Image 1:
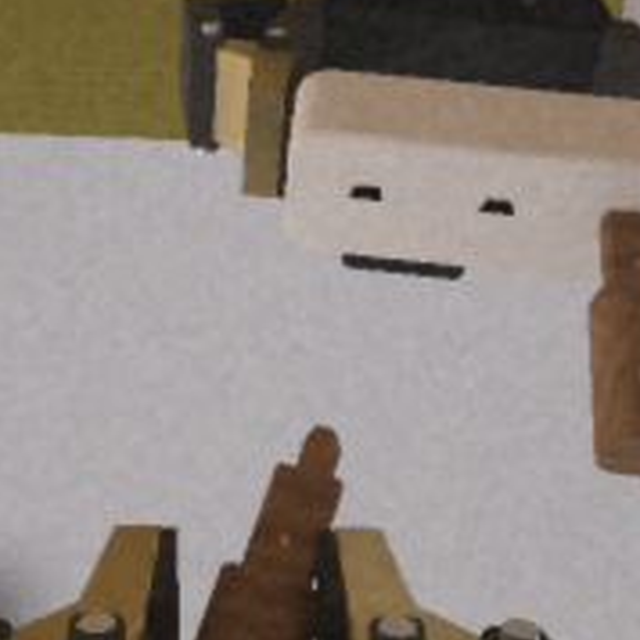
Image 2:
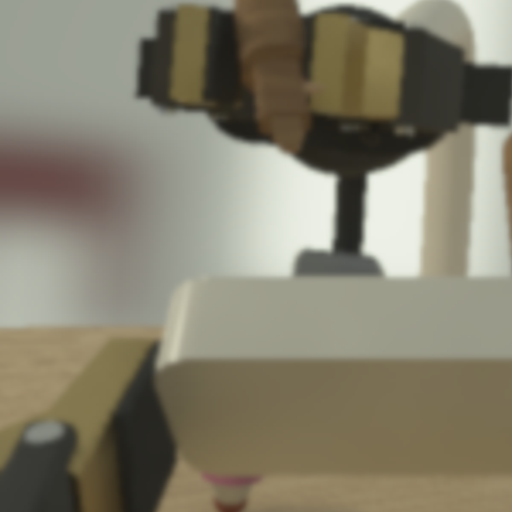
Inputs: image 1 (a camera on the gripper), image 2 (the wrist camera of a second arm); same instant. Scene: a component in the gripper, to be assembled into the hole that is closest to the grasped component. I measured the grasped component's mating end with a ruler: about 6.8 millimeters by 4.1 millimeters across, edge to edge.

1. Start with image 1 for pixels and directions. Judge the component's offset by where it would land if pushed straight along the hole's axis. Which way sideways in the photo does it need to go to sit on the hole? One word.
right
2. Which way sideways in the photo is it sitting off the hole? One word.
left
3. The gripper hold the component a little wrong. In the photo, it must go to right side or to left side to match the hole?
Right side
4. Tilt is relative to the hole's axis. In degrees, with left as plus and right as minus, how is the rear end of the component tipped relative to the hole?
+11°
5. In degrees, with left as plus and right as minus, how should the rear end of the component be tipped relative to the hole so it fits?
-11°
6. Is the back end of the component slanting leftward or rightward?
It slants leftward.
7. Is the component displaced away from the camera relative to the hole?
No
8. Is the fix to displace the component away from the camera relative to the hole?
Yes
